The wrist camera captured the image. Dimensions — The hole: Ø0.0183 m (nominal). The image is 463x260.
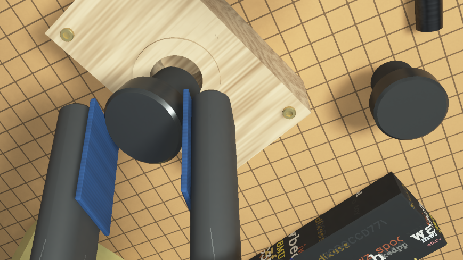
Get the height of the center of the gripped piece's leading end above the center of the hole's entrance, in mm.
9.5 mm

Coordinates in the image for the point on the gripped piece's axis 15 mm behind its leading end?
(156,112)

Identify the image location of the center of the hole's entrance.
(176,80)

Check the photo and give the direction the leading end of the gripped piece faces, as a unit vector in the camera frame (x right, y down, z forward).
[0.36, -0.47, 0.80]

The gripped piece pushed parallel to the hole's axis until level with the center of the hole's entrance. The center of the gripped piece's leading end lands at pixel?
(179,78)

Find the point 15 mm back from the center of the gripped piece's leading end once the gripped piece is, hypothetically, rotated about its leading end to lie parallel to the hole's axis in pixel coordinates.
(170,112)

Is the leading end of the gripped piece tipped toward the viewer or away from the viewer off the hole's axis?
Toward

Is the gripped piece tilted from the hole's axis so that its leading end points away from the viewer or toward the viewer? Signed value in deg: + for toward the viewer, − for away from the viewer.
+7

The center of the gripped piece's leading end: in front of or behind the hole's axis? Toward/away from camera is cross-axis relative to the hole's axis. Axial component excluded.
In front

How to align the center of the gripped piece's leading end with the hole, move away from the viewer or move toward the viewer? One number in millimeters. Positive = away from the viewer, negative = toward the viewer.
+1.1

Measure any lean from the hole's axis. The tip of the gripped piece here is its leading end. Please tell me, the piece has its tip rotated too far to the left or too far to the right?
Too far to the right.

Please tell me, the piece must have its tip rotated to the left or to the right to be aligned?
To the left.

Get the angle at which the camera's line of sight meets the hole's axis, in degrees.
26 degrees
